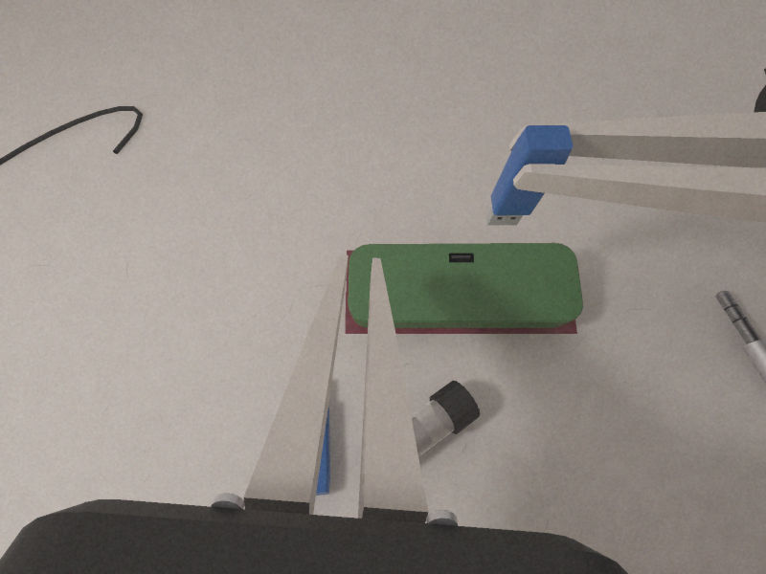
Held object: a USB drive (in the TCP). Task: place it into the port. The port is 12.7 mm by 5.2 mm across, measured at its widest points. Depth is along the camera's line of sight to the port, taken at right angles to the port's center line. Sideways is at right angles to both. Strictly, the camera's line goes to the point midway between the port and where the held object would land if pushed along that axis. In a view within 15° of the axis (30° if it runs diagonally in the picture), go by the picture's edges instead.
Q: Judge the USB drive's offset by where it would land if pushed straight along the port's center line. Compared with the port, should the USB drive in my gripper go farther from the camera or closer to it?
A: It should go closer to the camera.
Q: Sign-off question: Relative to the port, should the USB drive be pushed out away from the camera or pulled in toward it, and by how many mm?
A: In toward the camera, 4.4 mm
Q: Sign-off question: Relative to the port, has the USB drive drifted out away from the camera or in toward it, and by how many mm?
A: Out away from the camera, 4.4 mm
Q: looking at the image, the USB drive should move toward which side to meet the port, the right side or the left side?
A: the left side
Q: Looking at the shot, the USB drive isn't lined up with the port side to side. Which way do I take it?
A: Left
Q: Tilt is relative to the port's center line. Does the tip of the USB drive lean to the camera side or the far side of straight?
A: It leans to the camera side, by 6°.
